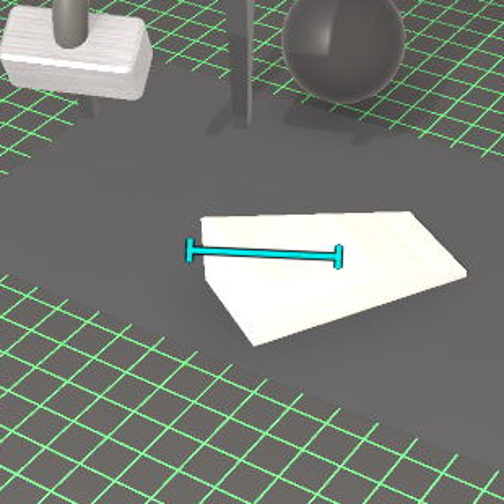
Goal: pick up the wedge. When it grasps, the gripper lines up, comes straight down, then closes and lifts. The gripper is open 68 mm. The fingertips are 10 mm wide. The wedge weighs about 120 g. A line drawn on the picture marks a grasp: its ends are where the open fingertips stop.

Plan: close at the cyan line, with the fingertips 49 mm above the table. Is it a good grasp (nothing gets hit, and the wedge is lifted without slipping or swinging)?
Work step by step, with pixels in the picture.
Open fingertips: (189, 250) and (338, 256)
Way in: clear.
Between the pads: nothing. They close 11 mm short of it.
Answer: No
